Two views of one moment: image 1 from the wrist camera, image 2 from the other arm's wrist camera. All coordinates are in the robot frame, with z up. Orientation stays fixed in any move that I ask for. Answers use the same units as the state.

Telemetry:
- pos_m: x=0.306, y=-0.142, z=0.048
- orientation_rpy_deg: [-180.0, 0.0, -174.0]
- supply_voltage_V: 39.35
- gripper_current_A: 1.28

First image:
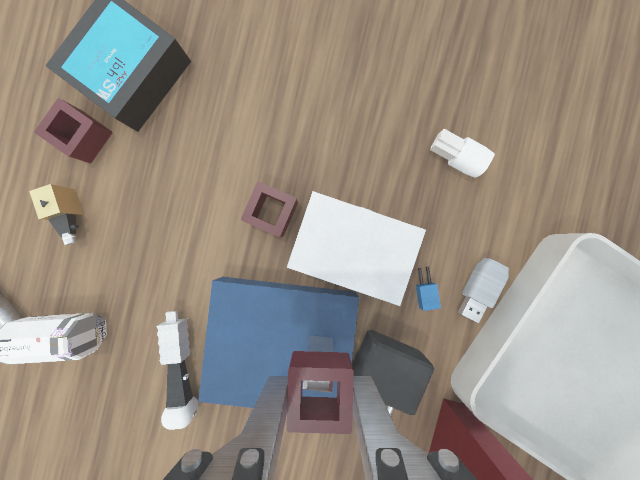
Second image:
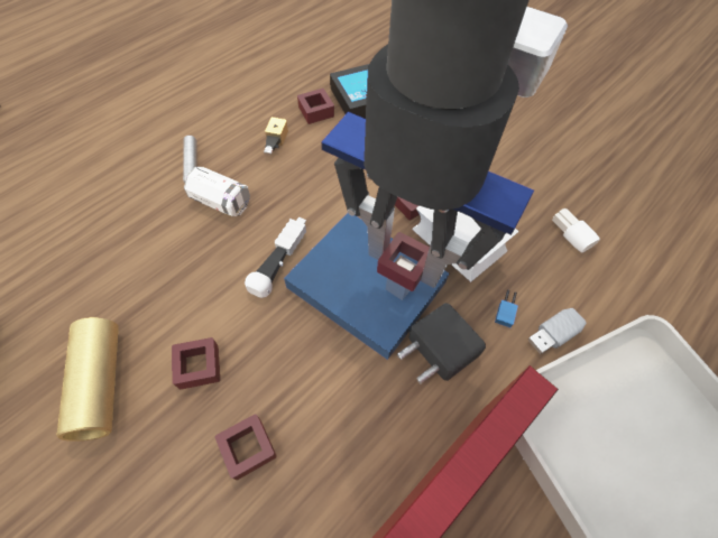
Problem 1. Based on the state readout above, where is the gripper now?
x=0.306, y=-0.142, z=0.048
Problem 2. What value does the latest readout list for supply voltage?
39.35 V
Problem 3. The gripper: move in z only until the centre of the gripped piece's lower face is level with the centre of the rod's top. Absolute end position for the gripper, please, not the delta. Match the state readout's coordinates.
x=0.306, y=-0.142, z=0.048
